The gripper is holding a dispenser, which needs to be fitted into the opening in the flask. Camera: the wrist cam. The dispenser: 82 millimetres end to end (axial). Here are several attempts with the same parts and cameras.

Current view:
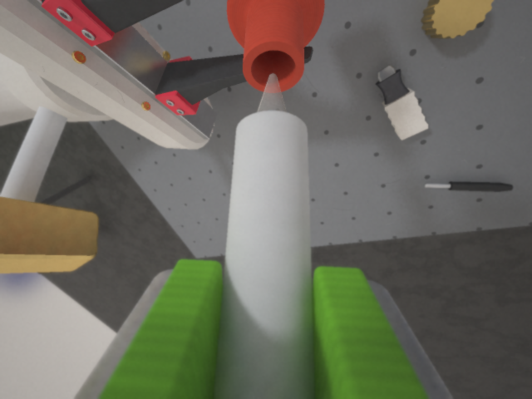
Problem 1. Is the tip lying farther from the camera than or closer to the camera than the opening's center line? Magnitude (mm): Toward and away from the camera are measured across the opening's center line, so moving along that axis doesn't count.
0 mm

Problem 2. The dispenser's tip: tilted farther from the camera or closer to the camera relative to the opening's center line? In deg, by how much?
0°
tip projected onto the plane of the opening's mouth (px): (273, 70)

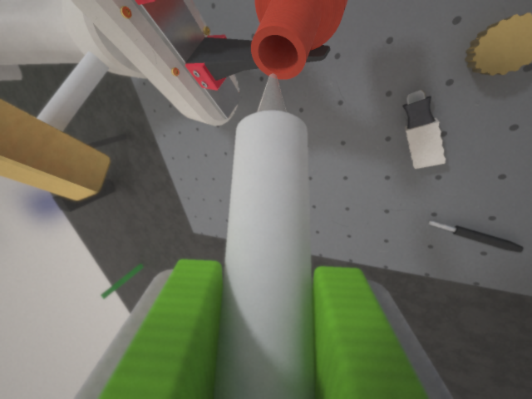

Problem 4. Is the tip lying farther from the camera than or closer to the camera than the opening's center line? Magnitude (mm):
closer, 3 mm

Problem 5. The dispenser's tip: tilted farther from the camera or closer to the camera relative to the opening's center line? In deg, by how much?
farther, 4°
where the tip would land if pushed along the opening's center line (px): (283, 50)

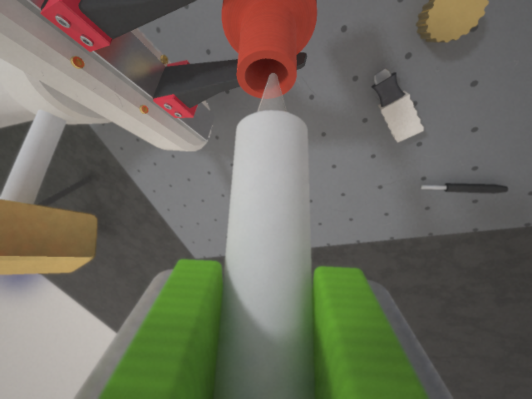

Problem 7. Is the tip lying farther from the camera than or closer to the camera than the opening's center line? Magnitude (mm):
closer, 2 mm

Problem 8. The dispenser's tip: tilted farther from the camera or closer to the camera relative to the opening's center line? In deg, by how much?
0°
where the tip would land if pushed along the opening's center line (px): (273, 72)

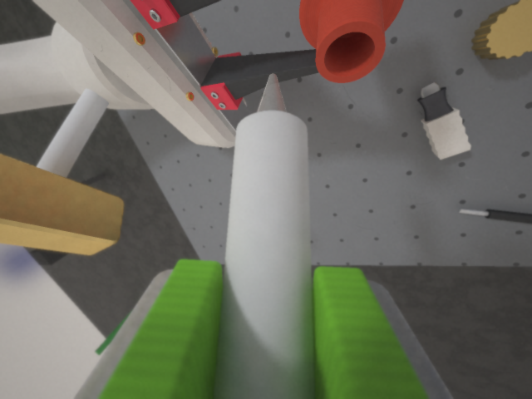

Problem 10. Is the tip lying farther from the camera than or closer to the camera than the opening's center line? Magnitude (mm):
0 mm

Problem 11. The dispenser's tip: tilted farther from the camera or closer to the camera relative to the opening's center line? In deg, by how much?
closer, 5°
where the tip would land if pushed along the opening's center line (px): (275, 59)
